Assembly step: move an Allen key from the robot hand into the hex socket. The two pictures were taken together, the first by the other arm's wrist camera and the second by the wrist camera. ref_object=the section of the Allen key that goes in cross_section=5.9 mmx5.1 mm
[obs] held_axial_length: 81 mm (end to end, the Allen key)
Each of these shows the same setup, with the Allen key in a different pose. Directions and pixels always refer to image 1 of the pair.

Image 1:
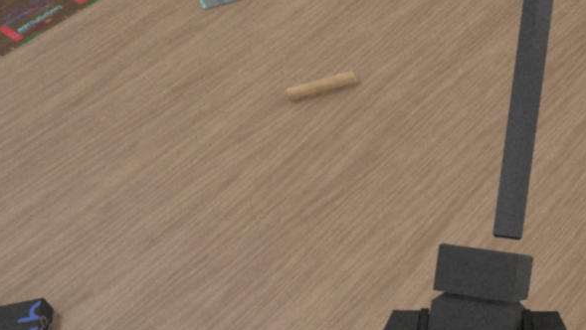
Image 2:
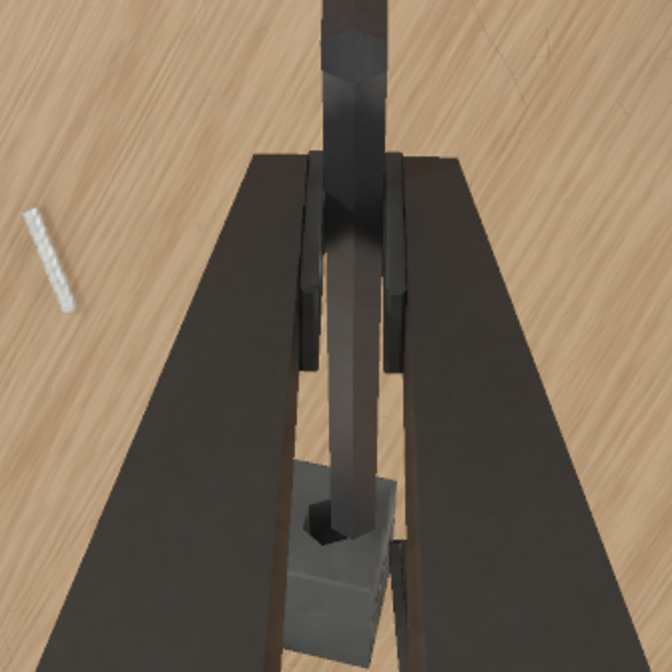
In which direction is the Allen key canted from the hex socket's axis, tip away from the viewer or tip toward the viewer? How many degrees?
1 deg toward
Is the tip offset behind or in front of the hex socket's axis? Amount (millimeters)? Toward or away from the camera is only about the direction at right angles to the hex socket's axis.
1 mm in front
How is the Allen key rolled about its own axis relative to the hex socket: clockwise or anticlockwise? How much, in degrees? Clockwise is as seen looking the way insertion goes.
11 deg anticlockwise
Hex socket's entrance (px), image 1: (488, 249)

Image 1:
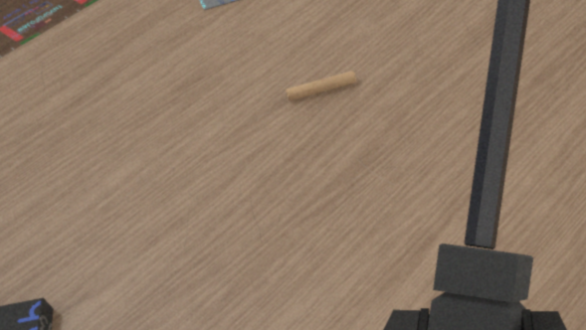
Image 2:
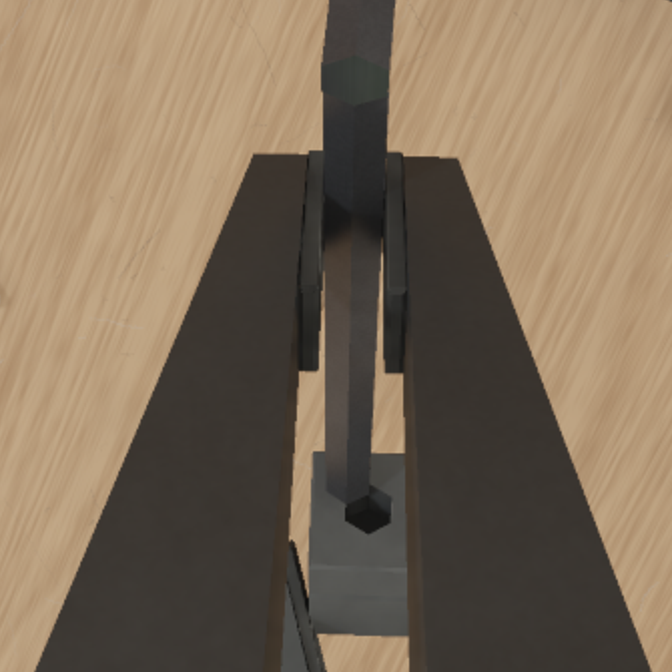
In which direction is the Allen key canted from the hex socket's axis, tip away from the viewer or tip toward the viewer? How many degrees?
0 deg
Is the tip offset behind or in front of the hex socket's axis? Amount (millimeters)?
4 mm behind
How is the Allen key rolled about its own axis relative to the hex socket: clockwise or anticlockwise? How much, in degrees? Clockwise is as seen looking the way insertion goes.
3 deg clockwise
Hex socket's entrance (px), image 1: (488, 249)

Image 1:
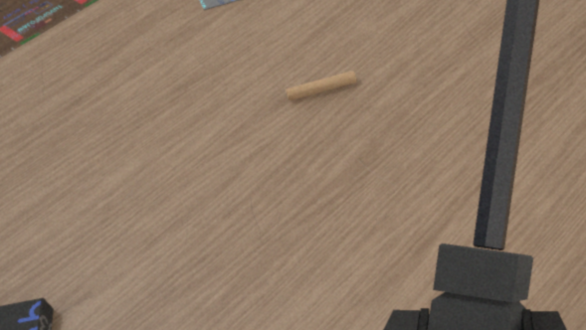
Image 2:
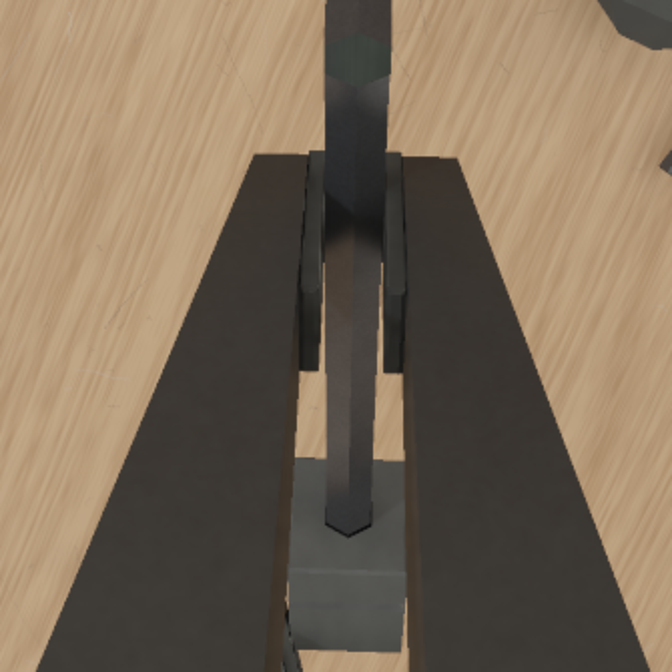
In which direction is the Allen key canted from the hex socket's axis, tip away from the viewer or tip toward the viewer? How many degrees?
0 deg
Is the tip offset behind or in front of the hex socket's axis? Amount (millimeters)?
0 mm
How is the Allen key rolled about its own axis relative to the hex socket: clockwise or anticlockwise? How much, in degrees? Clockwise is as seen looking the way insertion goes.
0 deg
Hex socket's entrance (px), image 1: (488, 249)

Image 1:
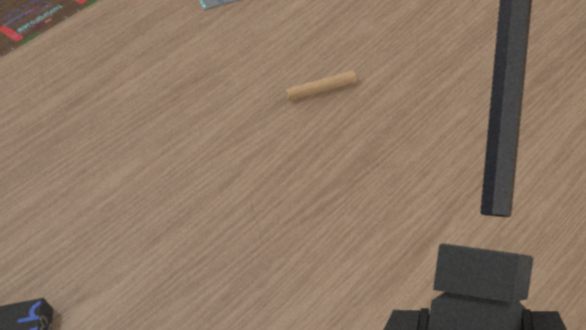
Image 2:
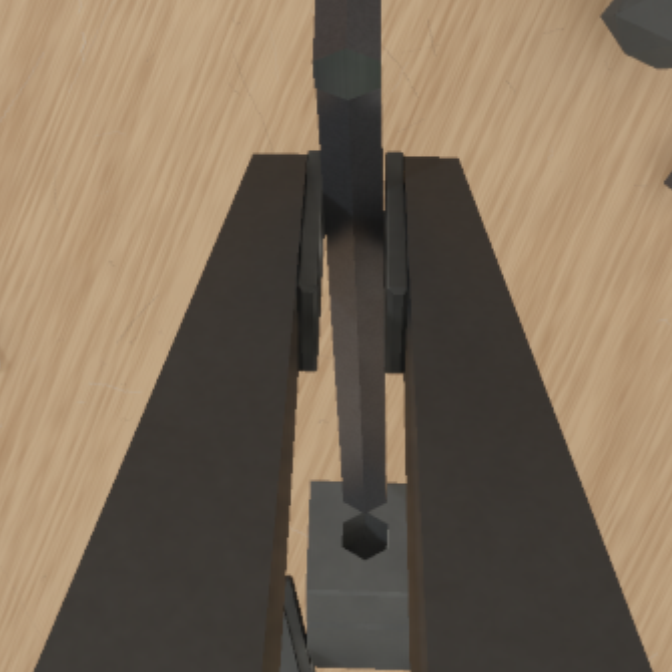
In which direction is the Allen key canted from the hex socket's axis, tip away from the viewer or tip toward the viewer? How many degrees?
2 deg away
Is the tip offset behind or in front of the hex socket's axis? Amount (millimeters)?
3 mm behind
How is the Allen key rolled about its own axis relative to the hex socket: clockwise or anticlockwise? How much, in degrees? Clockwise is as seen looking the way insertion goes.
0 deg
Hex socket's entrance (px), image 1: (488, 249)
